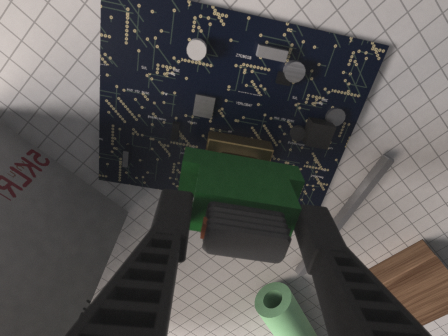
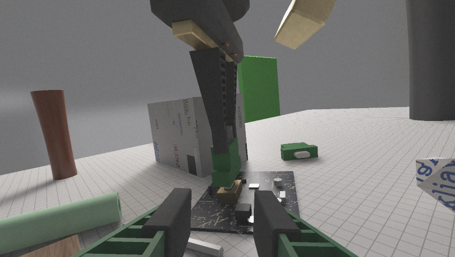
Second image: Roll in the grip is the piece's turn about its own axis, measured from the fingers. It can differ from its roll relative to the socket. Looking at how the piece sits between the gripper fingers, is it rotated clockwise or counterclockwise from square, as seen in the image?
Clockwise
